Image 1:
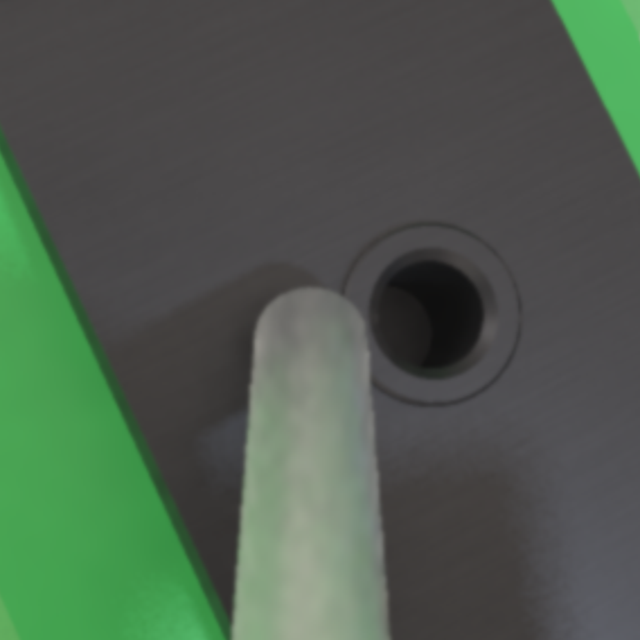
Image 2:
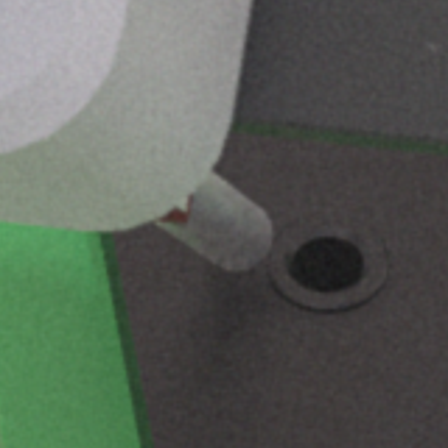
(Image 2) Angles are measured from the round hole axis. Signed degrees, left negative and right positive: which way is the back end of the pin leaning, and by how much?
-15.0°

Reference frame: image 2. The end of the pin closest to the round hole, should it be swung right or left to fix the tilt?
It should be swung left.

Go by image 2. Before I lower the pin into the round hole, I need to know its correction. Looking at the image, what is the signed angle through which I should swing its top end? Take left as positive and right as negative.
-15.0°

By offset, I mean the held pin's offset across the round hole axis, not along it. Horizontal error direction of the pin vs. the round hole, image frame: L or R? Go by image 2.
L

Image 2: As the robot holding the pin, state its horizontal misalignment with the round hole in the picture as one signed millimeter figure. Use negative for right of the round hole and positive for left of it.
+12.4 mm

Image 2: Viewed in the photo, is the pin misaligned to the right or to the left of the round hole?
Left

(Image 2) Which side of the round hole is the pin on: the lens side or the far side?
the far side

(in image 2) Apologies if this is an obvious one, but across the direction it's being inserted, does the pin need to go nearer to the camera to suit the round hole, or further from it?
nearer

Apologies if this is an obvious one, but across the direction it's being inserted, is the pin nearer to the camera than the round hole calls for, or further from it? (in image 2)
further

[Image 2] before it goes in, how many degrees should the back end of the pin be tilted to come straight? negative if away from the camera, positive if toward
-27.5°

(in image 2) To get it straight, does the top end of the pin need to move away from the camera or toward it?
Away

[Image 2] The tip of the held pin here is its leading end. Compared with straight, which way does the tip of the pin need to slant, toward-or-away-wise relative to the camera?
Toward the camera
